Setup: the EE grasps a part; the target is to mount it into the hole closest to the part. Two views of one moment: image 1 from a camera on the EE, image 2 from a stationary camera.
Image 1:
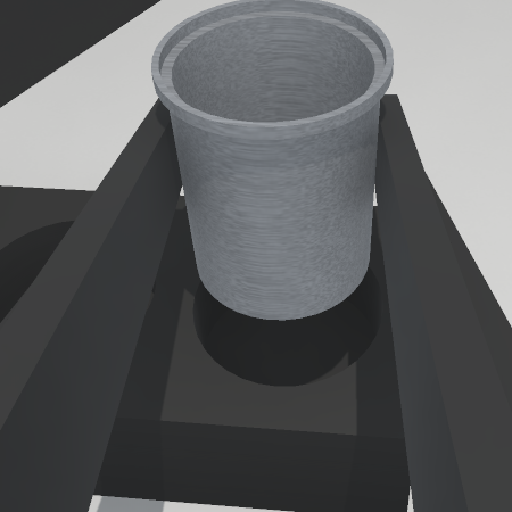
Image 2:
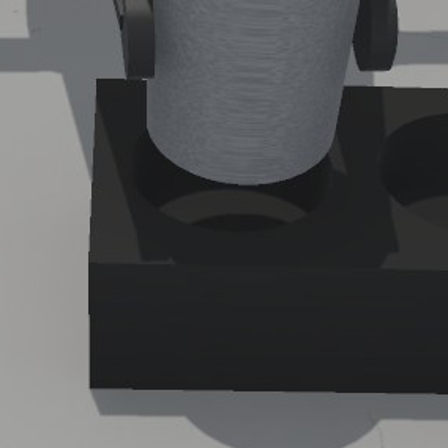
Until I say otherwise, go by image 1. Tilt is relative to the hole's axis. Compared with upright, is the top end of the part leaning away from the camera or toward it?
away
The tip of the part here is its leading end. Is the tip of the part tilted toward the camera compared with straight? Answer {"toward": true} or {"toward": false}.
{"toward": true}
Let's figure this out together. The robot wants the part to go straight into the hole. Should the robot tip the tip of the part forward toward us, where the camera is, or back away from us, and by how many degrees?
Back away from us, 3 degrees.
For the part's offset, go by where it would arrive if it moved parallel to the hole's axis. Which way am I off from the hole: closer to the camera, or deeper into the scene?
Deeper into the scene.
